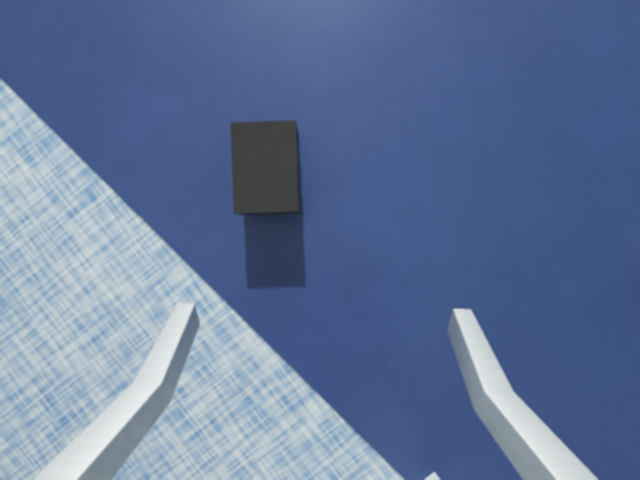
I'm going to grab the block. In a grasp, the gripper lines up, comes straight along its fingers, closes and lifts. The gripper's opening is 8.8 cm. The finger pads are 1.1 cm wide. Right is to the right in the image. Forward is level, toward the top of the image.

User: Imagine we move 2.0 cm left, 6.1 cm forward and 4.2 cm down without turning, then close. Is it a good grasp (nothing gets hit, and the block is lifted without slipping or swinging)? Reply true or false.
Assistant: true

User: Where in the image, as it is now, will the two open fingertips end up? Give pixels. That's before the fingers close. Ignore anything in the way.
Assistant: (185, 163) and (374, 166)
